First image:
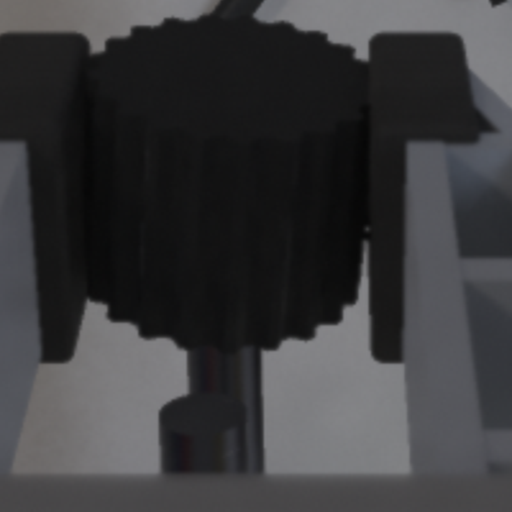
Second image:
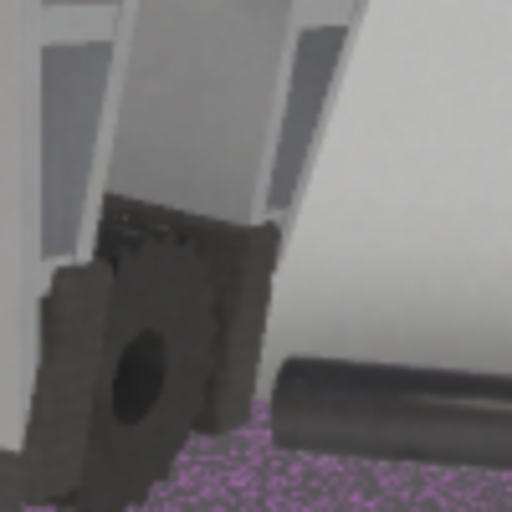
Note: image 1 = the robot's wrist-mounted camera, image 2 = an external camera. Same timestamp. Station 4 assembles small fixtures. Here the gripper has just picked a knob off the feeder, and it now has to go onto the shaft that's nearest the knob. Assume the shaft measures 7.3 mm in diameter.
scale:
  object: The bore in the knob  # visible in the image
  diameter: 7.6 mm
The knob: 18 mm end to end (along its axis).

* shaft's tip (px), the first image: (202, 413)
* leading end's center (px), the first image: (221, 272)
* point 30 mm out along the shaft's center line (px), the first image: (191, 61)
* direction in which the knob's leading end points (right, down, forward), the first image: [-0.09, 0.93, 0.36]
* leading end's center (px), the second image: (140, 377)
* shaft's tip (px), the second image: (289, 403)
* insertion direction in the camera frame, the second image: [0.98, 0.08, -0.19]
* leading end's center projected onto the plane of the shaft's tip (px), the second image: (299, 391)
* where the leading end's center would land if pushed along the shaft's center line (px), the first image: (225, 416)
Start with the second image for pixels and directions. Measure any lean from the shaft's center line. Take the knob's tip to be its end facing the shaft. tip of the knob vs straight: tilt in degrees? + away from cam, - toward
-4°
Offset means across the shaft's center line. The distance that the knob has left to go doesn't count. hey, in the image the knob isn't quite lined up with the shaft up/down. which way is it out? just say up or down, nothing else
up
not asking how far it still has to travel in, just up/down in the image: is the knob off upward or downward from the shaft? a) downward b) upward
b
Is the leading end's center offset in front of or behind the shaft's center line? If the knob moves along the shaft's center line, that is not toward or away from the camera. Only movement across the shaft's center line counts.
behind
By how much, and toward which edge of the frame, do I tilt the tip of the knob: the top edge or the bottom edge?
9° toward the top edge
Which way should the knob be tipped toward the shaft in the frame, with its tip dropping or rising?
rising
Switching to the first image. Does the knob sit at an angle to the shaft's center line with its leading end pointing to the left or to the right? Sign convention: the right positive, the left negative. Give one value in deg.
-5
